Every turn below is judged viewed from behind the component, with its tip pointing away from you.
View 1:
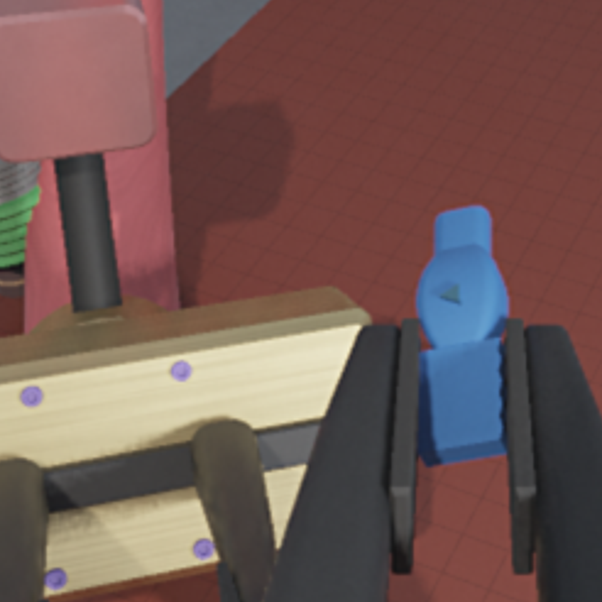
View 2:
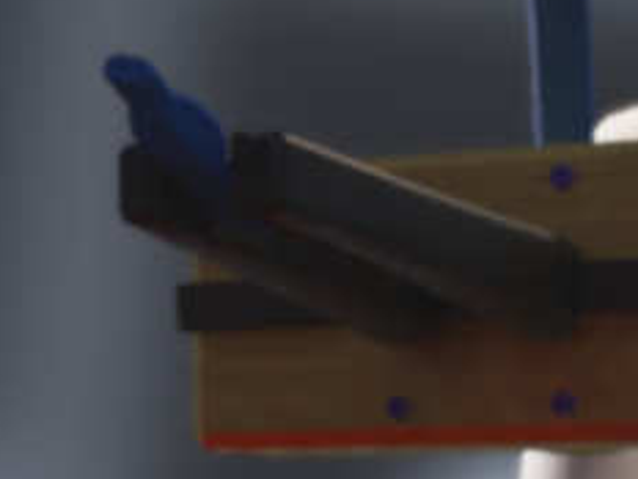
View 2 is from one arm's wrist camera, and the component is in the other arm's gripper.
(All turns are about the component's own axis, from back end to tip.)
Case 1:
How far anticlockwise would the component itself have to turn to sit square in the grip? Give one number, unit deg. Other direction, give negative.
-17.2
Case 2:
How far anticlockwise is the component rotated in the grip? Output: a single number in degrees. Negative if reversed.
17.2
